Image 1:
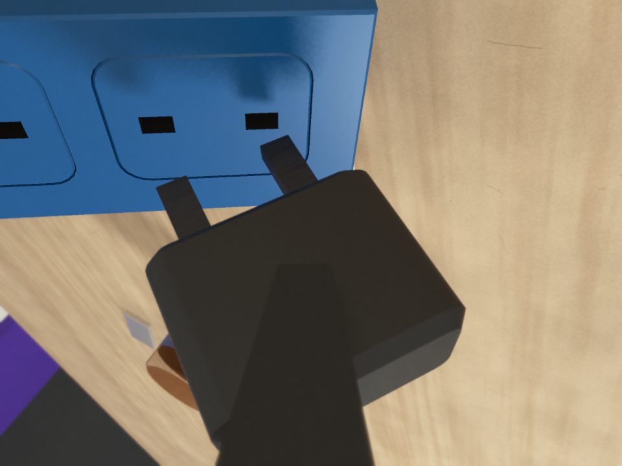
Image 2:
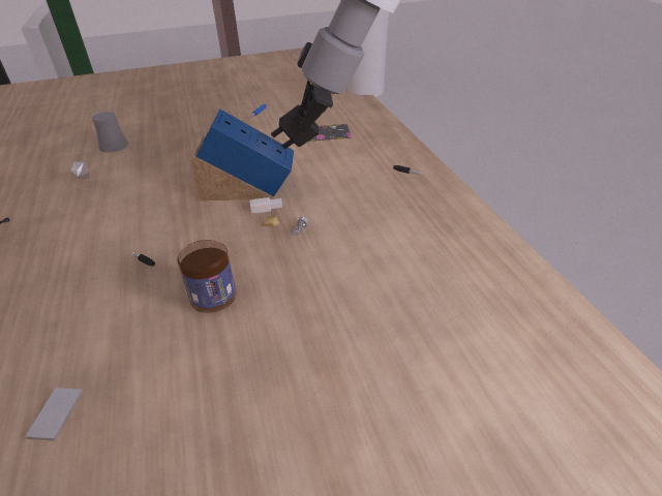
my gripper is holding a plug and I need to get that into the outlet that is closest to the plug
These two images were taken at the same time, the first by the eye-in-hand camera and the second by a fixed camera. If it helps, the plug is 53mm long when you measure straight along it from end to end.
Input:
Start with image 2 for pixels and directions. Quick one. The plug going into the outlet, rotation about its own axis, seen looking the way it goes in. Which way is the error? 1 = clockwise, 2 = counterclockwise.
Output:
2
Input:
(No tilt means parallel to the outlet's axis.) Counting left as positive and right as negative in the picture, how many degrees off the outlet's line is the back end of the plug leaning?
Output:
-21°
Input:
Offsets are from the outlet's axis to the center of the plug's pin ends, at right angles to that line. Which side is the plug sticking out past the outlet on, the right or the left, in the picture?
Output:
right
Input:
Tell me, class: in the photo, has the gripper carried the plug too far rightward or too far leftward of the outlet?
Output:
It has carried it too far rightward.
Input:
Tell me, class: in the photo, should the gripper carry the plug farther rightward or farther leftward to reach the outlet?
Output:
It should carry it farther leftward.
